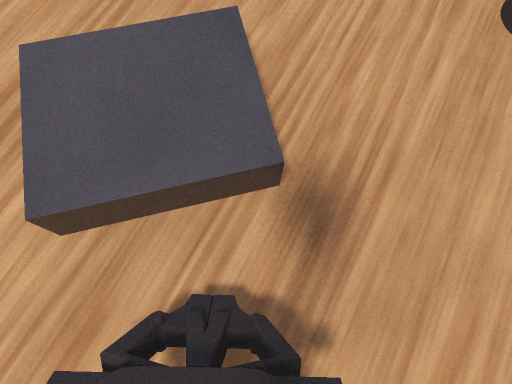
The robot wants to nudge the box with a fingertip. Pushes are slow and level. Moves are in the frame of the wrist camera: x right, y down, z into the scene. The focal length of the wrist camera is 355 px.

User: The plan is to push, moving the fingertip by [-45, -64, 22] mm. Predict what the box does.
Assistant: It slides, and turns clockwise by about 15° (seen from above).

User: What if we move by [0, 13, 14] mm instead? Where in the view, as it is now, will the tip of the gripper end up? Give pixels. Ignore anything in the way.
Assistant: [216, 321]
